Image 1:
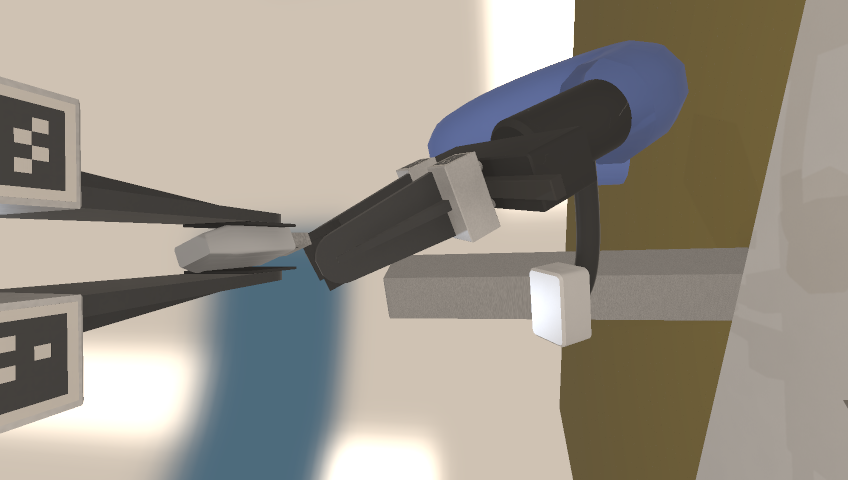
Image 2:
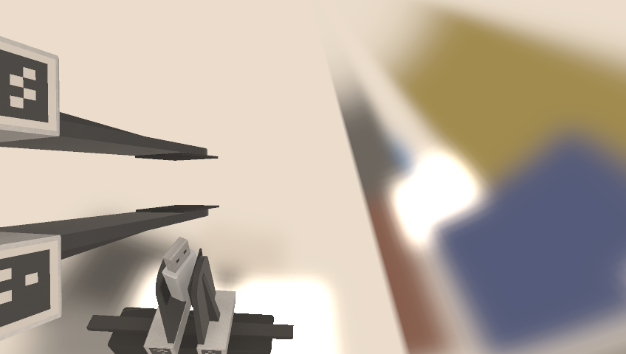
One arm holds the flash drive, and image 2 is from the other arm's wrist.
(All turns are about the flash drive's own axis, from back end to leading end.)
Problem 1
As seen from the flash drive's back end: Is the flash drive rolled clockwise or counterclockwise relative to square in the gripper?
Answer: Counterclockwise
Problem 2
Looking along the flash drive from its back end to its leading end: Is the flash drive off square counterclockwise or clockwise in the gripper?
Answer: Counterclockwise
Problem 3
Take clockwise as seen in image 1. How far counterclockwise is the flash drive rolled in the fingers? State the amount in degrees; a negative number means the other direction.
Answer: 20.2
